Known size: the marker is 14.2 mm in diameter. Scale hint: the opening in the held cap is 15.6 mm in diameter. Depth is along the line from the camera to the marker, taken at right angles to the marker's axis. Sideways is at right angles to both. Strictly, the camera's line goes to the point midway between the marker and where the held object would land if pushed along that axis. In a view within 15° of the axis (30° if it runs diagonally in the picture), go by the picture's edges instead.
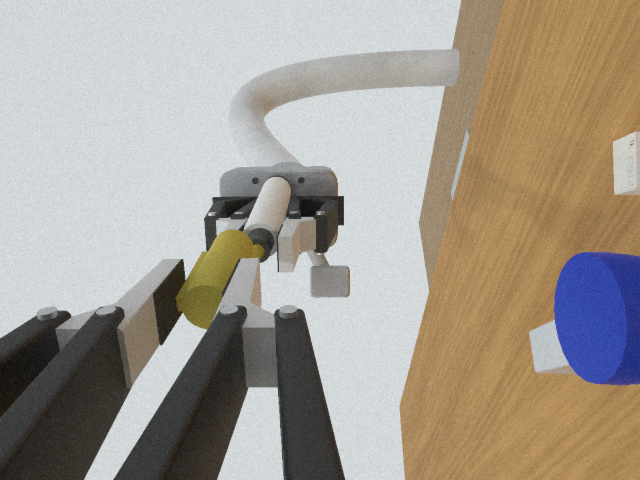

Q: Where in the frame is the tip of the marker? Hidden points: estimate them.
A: (254, 258)
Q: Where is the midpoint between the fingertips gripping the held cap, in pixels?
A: (213, 281)
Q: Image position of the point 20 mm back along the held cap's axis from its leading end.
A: (224, 269)
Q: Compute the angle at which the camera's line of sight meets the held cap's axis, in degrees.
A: 28
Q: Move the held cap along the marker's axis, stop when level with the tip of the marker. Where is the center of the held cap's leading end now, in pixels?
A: (237, 239)
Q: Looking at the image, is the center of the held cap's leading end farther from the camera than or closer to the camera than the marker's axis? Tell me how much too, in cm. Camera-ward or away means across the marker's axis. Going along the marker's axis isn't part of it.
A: 0.6 cm closer
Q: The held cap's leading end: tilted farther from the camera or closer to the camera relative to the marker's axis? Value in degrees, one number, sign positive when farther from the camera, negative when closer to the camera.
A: -2
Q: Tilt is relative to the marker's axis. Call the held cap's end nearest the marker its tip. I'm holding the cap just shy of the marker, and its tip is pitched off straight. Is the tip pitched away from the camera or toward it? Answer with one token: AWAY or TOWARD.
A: TOWARD
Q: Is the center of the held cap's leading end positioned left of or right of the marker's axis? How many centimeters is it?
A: 1.0 cm left
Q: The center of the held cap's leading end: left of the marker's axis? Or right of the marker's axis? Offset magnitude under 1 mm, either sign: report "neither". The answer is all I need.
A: Left
